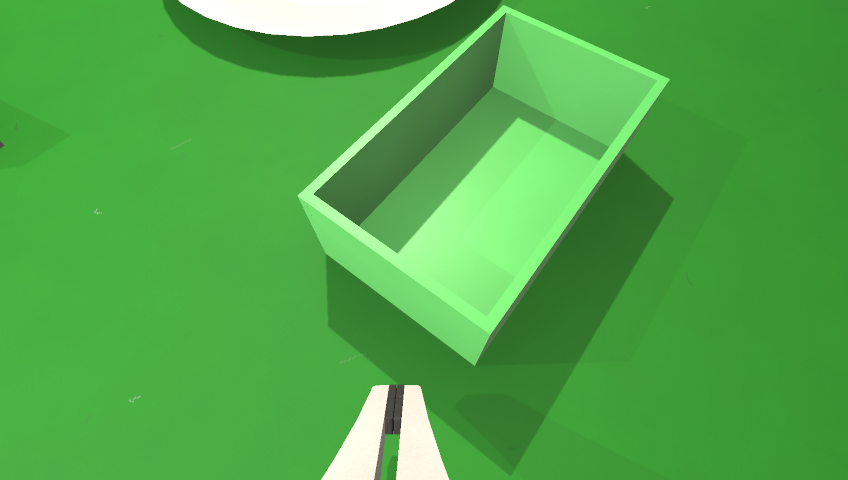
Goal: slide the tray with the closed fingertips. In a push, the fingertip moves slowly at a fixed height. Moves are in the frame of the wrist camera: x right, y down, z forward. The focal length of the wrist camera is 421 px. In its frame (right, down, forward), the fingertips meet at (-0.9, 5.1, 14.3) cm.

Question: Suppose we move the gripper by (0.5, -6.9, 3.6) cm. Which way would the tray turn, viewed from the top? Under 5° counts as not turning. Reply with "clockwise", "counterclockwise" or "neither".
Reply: clockwise

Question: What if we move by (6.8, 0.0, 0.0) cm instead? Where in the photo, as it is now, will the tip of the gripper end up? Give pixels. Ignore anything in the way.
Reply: (596, 391)

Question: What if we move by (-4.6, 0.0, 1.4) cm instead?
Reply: (275, 378)

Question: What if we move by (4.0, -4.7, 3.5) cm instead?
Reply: (495, 250)
